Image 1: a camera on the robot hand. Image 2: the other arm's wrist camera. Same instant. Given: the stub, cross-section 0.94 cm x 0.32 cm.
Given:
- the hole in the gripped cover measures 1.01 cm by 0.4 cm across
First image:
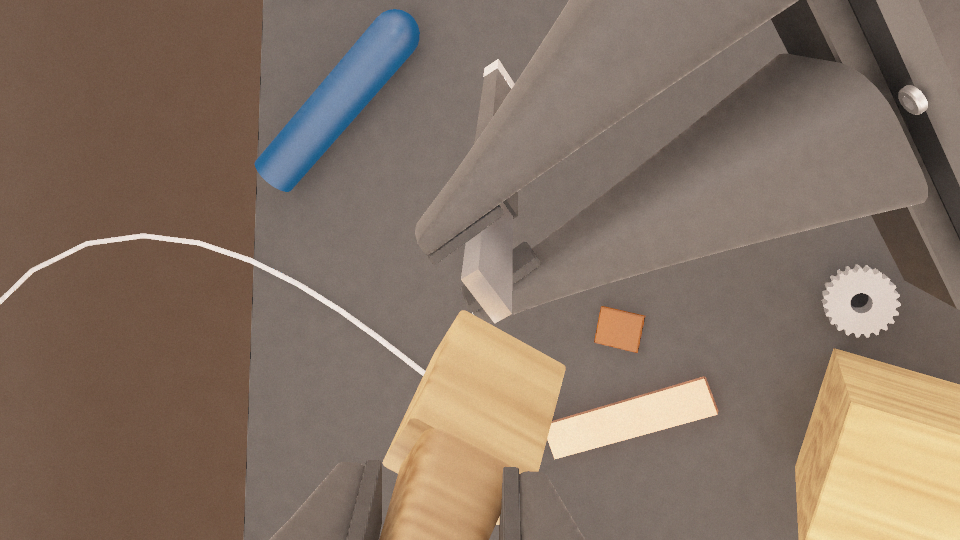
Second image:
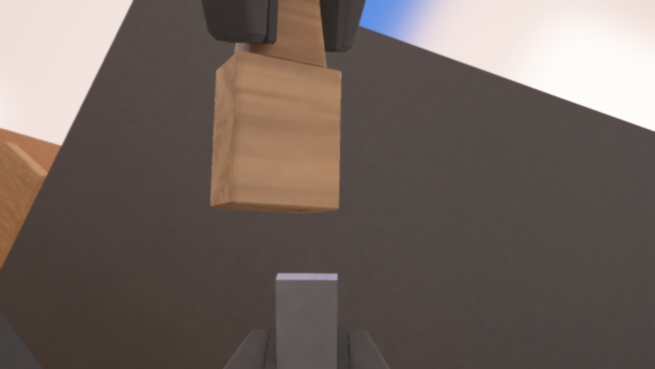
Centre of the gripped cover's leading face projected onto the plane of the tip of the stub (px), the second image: (274, 274)
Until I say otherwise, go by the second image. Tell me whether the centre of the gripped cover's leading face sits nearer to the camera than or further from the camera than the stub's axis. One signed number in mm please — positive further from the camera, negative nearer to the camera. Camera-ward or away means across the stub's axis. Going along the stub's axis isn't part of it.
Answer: +1
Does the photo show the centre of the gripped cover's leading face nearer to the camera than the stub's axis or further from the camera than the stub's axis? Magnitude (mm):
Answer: Further, 1 mm
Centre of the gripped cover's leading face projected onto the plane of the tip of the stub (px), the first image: (500, 322)
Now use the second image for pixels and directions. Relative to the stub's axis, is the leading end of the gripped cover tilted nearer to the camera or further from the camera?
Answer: Nearer
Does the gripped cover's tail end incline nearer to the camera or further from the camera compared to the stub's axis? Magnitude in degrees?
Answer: Further, 15 deg
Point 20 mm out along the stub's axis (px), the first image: (481, 371)
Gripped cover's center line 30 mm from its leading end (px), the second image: (280, 21)
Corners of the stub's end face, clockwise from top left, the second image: (277, 273), (337, 273), (337, 280), (275, 279)
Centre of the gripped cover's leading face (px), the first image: (498, 360)
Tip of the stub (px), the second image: (307, 276)
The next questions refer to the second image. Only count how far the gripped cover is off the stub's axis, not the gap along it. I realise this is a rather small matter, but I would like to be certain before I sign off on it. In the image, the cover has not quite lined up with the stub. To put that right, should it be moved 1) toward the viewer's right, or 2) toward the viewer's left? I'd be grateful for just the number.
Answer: 1
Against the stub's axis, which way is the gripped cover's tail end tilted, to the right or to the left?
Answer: Right
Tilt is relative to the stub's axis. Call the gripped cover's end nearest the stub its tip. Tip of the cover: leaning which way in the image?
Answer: Left
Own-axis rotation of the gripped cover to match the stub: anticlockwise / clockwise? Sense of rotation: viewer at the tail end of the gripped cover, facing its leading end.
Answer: Clockwise
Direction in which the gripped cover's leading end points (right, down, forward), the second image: [-0.02, 0.99, -0.12]
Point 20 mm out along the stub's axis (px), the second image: (306, 146)
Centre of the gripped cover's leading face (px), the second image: (274, 209)
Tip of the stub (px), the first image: (486, 296)
